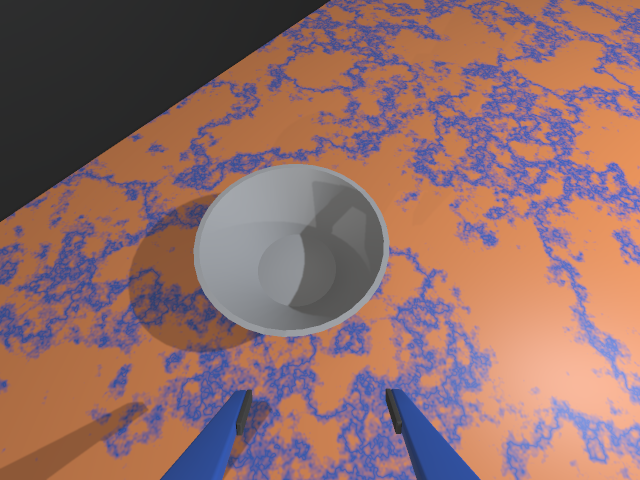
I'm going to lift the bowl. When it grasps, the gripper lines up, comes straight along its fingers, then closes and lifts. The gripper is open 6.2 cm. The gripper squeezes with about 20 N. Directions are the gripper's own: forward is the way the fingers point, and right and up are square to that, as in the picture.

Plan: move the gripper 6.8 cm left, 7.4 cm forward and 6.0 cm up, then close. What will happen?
It swings in the fingers, since they grip too far from its center of mass.

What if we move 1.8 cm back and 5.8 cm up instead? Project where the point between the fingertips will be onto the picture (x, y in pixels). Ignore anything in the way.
[318, 290]

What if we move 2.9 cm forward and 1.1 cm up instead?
[318, 339]
